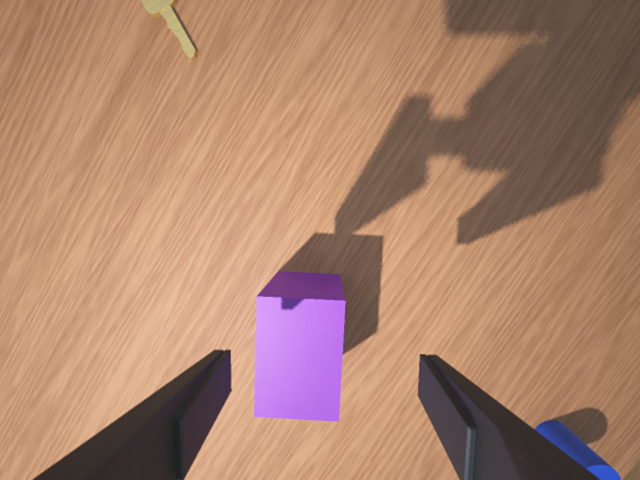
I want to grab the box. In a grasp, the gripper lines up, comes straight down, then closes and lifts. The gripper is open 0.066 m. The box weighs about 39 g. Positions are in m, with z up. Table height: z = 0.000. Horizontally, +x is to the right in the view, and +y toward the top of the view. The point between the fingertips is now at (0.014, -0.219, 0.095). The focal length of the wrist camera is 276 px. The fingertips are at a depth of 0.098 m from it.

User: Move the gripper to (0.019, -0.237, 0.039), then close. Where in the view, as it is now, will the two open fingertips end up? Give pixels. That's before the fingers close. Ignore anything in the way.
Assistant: (275, 342) and (392, 345)

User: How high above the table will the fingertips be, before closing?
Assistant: 0.039 m

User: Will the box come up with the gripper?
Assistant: No
